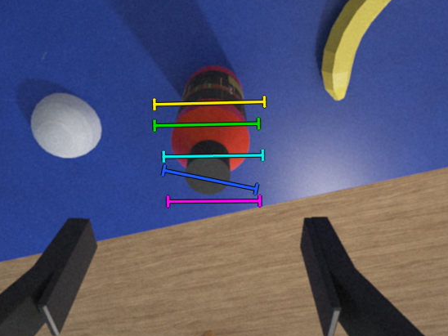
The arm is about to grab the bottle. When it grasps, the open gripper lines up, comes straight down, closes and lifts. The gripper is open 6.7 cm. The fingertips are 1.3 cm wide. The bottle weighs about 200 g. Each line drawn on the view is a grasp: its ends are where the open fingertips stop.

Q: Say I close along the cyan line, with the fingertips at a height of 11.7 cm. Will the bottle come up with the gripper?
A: Yes
